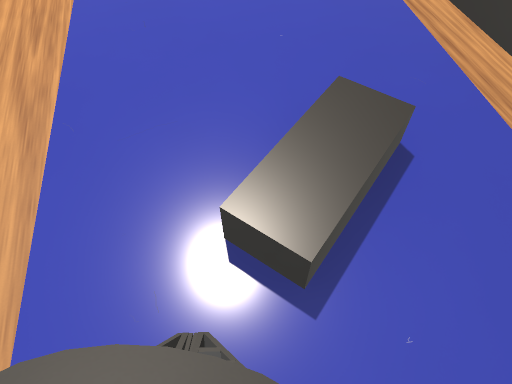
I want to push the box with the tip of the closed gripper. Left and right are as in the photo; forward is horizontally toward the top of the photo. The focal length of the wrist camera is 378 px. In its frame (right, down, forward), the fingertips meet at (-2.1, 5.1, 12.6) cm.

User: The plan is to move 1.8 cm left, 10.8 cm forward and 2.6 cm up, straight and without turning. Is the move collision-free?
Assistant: Yes.

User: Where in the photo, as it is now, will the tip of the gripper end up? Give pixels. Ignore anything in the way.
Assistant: (168, 75)

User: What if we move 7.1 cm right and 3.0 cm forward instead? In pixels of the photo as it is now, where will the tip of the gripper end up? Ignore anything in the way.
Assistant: (387, 260)
